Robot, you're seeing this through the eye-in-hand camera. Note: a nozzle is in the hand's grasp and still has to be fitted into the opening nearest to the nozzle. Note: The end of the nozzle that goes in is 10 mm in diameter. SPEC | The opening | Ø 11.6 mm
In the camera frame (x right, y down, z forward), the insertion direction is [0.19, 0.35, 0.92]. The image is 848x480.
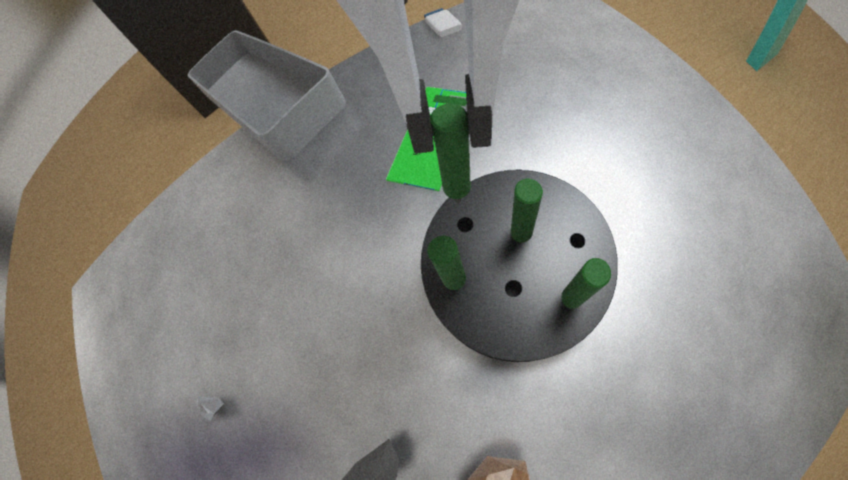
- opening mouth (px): [465, 224]
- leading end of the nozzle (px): [458, 202]
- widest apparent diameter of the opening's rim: 17 px
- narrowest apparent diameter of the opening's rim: 15 px
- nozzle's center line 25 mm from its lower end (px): [456, 181]
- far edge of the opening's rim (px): [463, 217]
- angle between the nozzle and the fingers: 0.0°
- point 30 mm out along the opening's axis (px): [461, 205]
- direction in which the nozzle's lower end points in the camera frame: [0.14, 0.35, 0.93]
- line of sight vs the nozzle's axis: 27.1°
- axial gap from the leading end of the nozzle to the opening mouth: 39.3 mm
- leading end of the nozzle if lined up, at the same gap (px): [460, 198]
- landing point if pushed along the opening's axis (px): [463, 228]
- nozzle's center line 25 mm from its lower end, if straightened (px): [453, 181]
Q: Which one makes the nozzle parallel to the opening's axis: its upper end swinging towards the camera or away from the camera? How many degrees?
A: 0.4° away
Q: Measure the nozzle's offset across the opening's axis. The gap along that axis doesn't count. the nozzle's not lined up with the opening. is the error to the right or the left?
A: to the left
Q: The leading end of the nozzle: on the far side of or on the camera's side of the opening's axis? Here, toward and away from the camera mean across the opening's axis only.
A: camera's side
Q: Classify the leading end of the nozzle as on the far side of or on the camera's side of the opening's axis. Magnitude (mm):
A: 2.4 mm to the camera's side
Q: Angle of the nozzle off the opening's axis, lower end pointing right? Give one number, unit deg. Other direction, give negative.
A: -3.1
